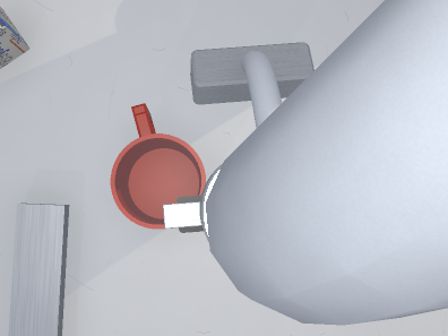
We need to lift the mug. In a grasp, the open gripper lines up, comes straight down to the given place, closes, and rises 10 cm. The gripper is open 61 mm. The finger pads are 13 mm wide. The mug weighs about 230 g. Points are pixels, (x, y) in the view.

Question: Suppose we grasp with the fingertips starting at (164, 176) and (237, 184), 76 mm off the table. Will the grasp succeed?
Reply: Yes
